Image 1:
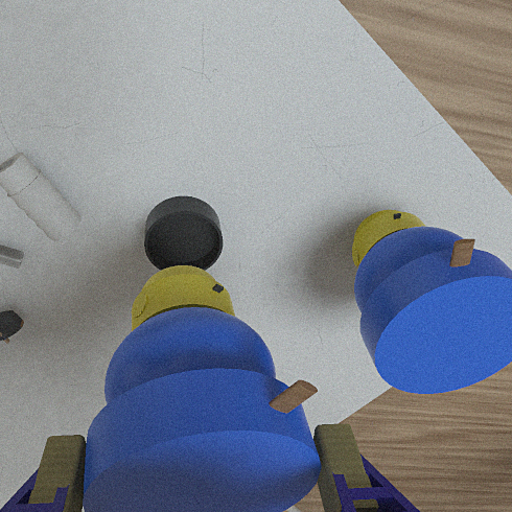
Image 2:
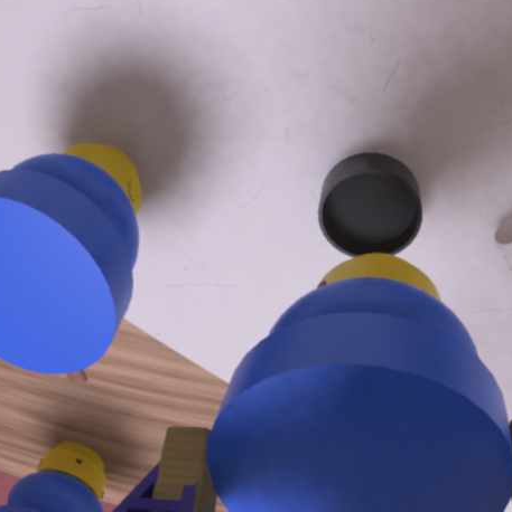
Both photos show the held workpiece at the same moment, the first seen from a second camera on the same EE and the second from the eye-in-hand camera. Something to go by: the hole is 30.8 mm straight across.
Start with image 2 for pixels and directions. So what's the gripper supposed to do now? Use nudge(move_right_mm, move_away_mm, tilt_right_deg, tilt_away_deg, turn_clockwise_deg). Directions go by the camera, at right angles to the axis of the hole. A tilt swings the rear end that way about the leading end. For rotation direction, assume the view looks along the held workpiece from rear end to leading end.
nudge(-2.6, -4.4, 3, 5, 0)
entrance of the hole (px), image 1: (184, 245)
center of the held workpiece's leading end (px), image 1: (180, 293)
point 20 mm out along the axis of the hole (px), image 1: (185, 274)
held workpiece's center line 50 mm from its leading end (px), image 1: (196, 423)
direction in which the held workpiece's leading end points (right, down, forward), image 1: [-0.15, -0.64, 0.75]
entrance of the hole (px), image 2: (370, 216)
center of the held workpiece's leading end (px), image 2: (378, 295)
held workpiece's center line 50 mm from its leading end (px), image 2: (365, 419)
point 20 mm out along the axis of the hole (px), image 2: (369, 250)
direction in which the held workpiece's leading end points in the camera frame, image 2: [0.05, -0.37, 0.93]
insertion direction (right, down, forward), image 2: [-0.01, -0.46, 0.89]
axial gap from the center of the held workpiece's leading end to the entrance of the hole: 36.2 mm
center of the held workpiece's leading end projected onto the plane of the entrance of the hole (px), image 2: (378, 228)
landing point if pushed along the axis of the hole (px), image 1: (177, 236)

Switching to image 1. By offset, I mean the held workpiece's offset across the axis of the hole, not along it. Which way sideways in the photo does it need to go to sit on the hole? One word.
right
